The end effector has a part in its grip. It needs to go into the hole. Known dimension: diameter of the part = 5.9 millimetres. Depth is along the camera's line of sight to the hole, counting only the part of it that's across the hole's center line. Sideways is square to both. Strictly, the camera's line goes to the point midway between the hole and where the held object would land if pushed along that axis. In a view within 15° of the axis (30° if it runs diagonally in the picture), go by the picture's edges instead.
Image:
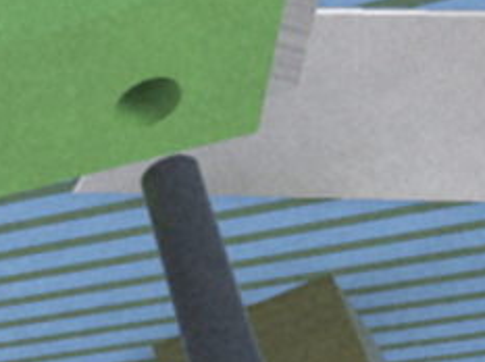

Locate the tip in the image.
x=169, y=175
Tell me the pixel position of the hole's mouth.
x=147, y=103
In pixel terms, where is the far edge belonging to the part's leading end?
x=175, y=192
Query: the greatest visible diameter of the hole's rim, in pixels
73
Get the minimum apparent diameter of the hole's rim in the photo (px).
44
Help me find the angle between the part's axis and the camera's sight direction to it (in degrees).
46
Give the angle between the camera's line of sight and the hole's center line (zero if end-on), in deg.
44
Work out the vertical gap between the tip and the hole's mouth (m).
0.0158
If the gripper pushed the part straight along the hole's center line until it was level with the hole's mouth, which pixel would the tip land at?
x=138, y=83
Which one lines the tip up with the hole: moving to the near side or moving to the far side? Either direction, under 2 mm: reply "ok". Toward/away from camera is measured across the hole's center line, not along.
far side
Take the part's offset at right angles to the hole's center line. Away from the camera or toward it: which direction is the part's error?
Toward the camera.
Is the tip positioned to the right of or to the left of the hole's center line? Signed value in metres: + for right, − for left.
-0.0001
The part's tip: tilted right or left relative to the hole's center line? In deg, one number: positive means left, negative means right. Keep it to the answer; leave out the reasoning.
-1
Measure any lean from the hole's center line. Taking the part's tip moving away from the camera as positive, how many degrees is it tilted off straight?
2°
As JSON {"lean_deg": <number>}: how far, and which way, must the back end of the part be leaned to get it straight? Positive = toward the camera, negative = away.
{"lean_deg": -2}
